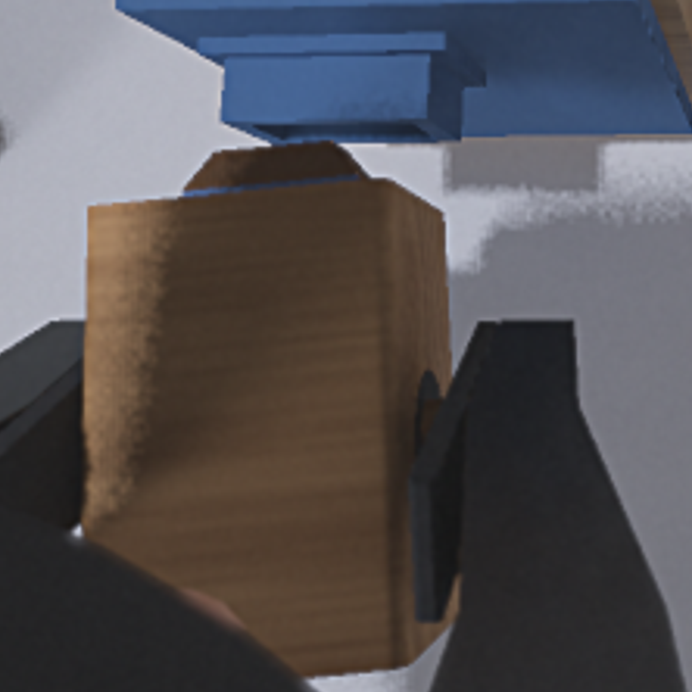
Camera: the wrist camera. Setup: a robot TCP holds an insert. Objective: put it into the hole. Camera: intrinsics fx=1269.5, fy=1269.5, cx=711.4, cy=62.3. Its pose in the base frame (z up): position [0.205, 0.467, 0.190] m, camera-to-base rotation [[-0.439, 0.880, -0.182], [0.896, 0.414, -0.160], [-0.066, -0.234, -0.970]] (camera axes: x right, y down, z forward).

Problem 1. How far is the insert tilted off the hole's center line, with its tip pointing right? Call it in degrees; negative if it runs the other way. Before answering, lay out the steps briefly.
Tip at [282, 150]
30 mm back along its center line: [288, 487]
If it were straight, that would be at [256, 488]
The difference has a component of 32.2 px right
At about 12.05 px/mm, that's 32.2 / 12.05 = 2.7 mm
Its rear end leans asin(2.7 / 30) = 5° that way, so its tip points left
So: -5
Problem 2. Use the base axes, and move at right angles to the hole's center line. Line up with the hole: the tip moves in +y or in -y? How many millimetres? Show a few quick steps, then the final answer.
Move right ≈ 5.9 mm, along [-0.41, 0.84, -0.36]
Move away from the camera ≈ 15.4 mm, along [0.16, -0.33, -0.93]
y: 5.9 × 0.84 + 15.4 × -0.33 = -0.1 mm
So: -y, 0.1 mm
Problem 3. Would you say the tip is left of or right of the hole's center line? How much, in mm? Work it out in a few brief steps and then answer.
Tip at [282, 150], hole at [345, 132]
Gap along the axis ≈ 4.7 mm
Pushed straight in, it lands at [286, 100]
Its miss has a component of 61.3 px left
Scale that way ≈ 10.42 px/mm
Offset = 61.3 / 10.42 = 5.9 mm
So: Left, 5.9 mm
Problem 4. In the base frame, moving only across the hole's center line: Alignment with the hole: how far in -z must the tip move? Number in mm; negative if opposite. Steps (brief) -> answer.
Move right ≈ 5.9 mm, along [-0.41, 0.84, -0.36]
Move away from the camera ≈ 15.4 mm, along [0.16, -0.33, -0.93]
z: 5.9 × -0.36 + 15.4 × -0.93 = -16.4 mm
So: 16.4
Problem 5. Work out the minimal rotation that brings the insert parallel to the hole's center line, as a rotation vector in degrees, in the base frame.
[0, 0, -6]
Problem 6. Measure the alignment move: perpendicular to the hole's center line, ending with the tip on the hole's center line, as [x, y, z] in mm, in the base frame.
[0.0, -0.1, -16.5]
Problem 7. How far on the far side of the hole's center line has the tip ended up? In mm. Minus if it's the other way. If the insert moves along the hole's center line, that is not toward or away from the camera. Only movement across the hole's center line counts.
-15.4
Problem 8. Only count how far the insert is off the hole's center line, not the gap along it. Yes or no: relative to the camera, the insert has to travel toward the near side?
No
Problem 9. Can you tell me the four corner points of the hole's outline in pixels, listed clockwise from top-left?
[248, 125], [411, 123], [437, 139], [284, 141]
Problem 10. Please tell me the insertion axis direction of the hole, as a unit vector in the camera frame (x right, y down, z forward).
[0.00, -0.97, 0.23]
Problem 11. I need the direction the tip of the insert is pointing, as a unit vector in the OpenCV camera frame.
[-0.10, -0.97, 0.24]
